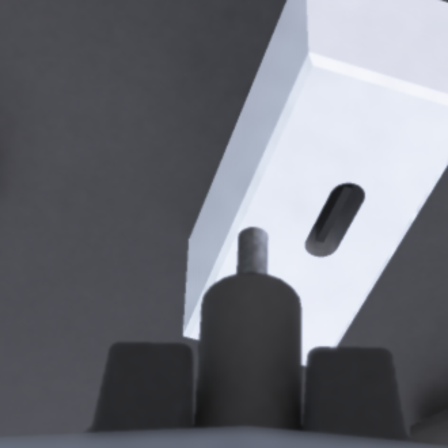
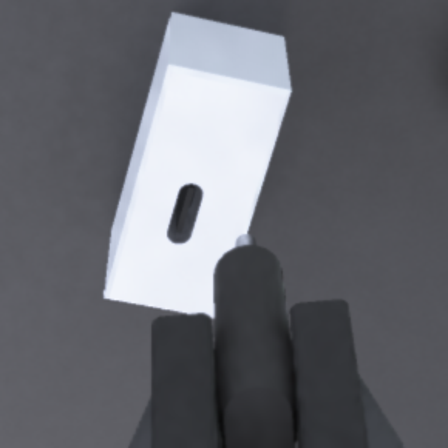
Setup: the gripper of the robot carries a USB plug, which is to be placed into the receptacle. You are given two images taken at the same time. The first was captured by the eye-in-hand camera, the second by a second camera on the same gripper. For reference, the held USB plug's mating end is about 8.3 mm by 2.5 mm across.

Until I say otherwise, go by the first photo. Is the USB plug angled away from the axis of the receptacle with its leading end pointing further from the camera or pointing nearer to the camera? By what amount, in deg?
6° nearer
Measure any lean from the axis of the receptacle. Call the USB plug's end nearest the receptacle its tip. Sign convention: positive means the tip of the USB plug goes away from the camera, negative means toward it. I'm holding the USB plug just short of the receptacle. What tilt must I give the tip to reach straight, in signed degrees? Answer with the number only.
6
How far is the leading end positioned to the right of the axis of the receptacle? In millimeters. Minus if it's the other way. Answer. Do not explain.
-7.1
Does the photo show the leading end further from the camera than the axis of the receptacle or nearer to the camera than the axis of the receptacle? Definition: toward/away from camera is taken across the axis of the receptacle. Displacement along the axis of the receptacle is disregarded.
nearer
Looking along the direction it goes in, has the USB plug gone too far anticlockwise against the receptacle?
Yes
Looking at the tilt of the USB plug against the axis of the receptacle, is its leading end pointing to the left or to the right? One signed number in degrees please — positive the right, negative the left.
1
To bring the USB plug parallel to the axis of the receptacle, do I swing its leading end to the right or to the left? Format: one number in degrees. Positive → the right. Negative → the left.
-1
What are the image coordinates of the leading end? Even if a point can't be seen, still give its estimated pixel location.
(252, 258)
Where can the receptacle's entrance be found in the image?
(334, 221)
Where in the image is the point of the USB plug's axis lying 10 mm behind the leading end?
(249, 354)
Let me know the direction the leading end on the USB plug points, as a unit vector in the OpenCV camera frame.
[0.06, -0.84, 0.53]
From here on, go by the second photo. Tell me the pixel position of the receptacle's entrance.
(184, 214)
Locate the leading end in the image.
(247, 264)
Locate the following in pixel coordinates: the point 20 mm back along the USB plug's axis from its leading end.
(254, 366)
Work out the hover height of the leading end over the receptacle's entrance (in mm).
7.7
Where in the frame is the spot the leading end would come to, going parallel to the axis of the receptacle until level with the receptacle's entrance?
(245, 226)
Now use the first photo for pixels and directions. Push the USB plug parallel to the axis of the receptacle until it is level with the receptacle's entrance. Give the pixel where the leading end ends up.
(253, 198)
